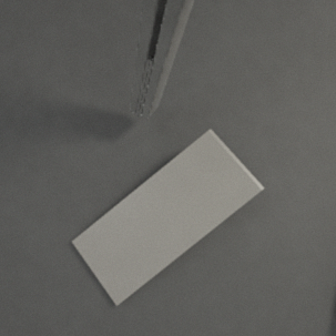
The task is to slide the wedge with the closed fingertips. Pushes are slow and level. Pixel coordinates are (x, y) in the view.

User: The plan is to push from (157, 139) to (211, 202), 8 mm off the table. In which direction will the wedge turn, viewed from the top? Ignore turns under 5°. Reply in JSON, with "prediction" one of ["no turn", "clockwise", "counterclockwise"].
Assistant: {"prediction": "clockwise"}
